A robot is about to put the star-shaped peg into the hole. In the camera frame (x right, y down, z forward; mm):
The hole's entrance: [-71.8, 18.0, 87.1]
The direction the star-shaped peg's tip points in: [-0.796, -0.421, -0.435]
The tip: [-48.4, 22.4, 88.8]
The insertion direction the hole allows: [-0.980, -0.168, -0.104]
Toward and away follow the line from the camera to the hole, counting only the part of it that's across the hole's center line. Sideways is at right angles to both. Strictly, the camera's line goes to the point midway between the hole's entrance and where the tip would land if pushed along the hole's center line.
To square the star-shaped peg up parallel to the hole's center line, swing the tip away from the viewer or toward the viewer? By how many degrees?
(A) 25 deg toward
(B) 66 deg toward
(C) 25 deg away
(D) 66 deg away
C

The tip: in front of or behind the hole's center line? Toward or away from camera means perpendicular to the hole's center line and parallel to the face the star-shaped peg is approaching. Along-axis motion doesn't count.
in front

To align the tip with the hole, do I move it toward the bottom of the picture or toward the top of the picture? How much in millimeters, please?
1 mm up

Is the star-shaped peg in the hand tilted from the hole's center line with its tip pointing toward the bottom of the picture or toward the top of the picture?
up
